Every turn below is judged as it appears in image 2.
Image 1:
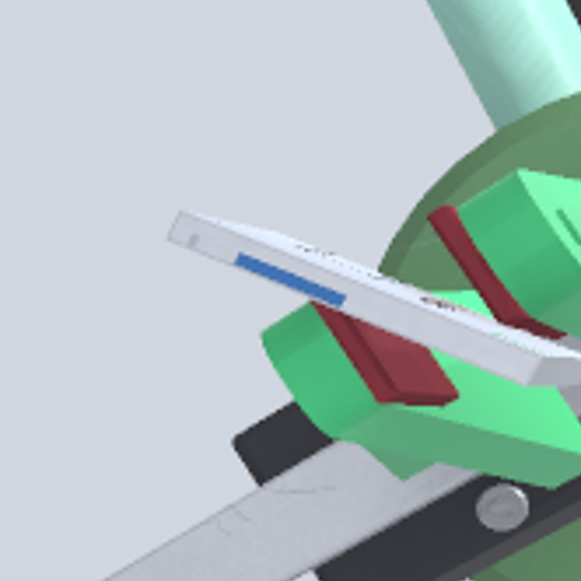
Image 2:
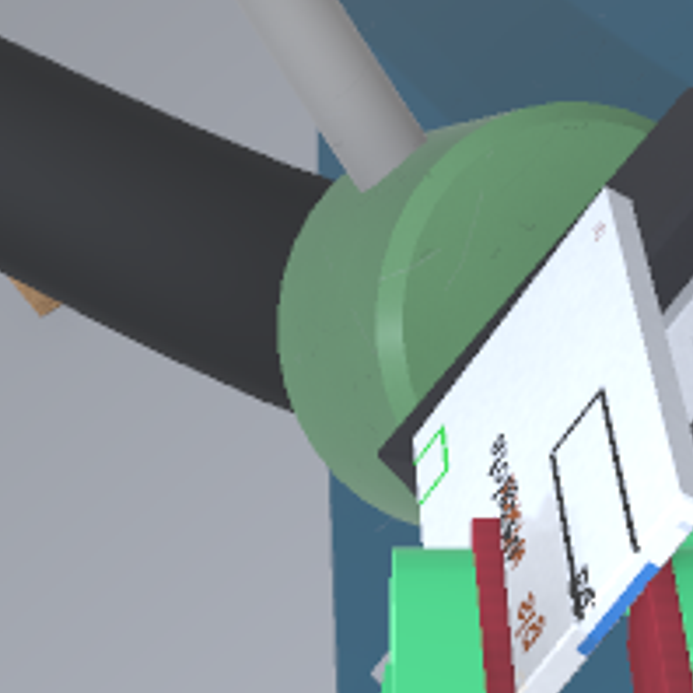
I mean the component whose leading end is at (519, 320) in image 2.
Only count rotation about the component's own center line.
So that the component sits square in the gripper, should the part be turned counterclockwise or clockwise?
Counterclockwise
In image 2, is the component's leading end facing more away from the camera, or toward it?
Away
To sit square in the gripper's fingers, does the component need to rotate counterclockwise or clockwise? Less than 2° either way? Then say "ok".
Counterclockwise
